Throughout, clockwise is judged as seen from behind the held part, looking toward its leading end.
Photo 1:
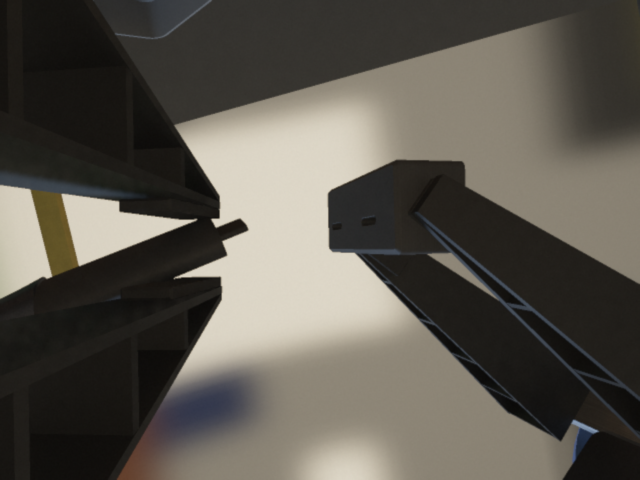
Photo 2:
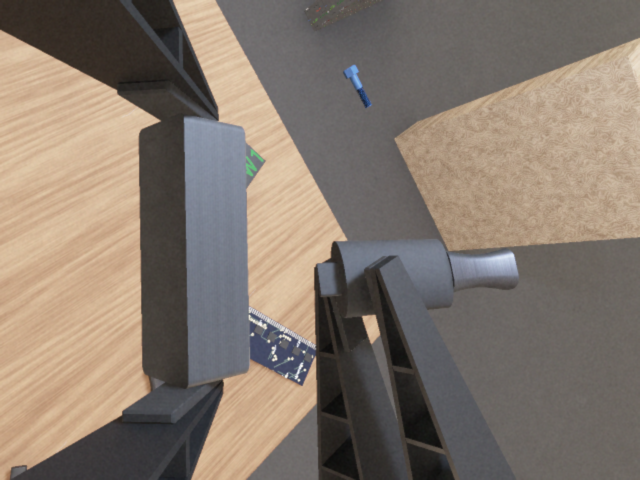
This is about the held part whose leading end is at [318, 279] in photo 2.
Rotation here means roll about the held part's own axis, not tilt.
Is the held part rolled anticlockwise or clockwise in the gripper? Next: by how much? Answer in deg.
Clockwise, 15°

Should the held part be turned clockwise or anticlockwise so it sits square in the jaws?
Anticlockwise
